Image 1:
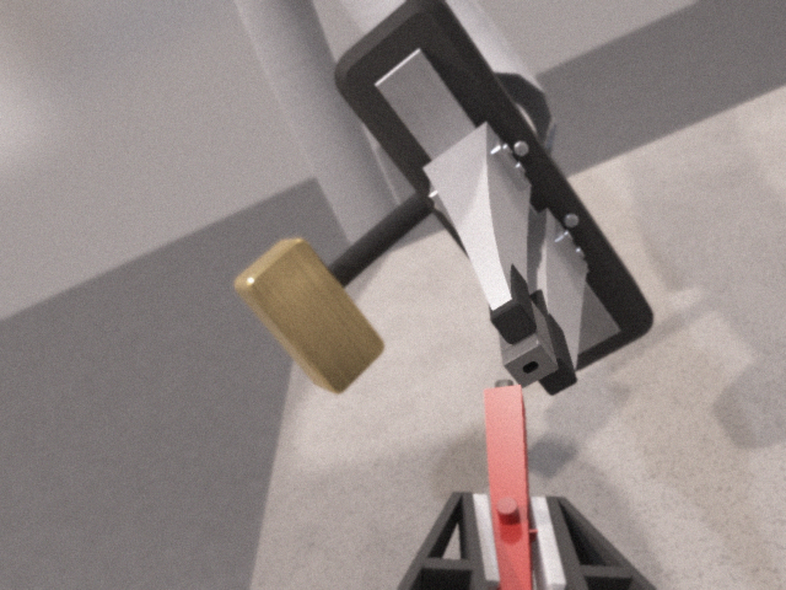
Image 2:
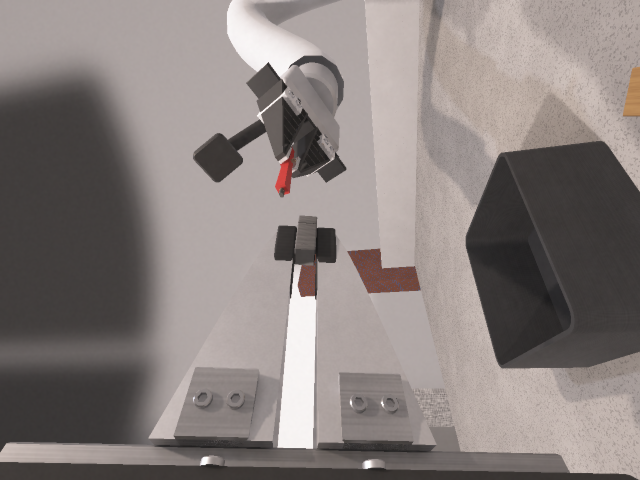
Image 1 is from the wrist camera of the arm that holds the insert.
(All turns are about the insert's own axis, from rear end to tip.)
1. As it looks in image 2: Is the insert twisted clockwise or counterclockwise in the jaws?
Clockwise
